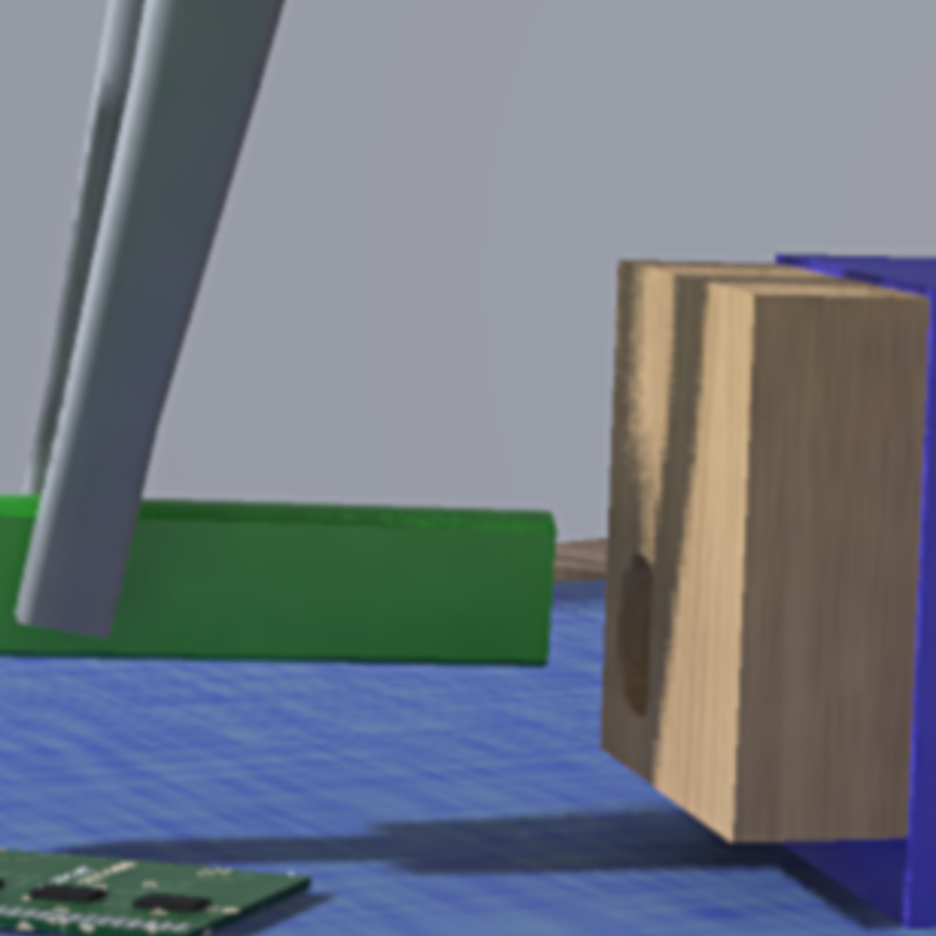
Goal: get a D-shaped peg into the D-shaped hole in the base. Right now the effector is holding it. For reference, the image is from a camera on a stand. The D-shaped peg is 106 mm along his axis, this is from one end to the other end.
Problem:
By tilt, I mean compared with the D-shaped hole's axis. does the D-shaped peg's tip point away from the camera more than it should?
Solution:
no
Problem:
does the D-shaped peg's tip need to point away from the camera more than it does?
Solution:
yes
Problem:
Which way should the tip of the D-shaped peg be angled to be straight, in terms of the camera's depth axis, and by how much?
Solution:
Away from the camera, 3°
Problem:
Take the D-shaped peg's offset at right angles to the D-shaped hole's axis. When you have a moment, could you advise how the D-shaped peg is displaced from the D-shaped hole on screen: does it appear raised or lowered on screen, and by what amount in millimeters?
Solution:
Raised, 7 mm
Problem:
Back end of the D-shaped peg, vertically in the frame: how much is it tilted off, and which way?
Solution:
2°, up
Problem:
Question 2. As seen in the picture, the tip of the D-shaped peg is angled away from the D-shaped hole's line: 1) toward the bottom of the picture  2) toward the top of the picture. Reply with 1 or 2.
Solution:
1
